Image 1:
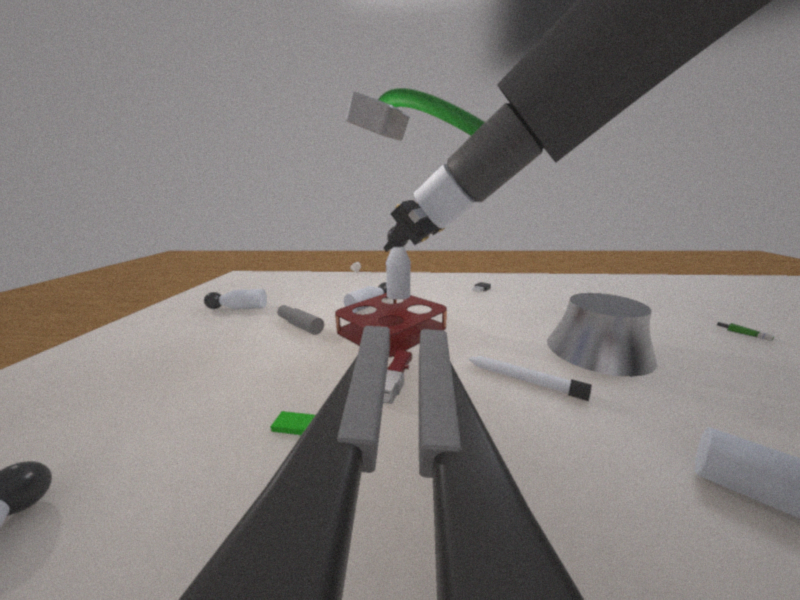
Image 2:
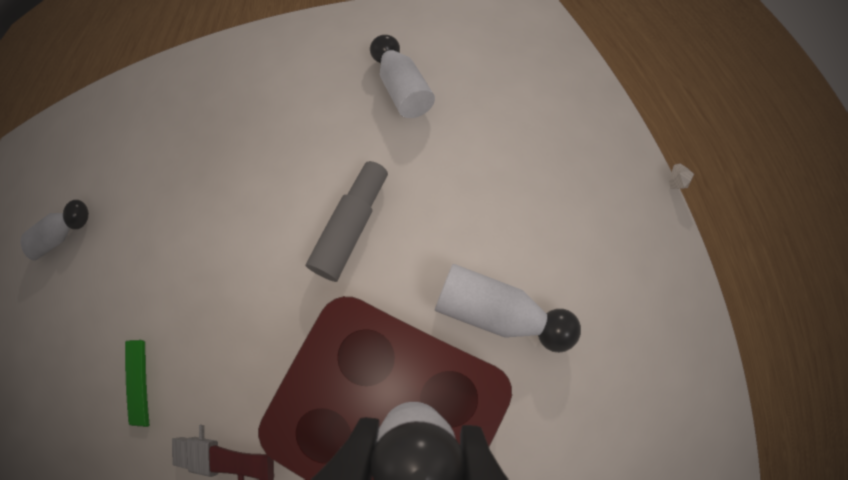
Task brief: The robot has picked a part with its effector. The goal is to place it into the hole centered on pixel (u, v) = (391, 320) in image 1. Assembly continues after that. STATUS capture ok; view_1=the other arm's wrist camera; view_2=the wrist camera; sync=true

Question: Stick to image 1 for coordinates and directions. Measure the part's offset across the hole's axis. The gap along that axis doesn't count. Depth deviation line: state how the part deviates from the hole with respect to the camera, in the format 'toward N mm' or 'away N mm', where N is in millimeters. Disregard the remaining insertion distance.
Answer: away 39 mm

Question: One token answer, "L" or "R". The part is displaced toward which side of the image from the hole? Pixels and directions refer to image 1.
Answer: R
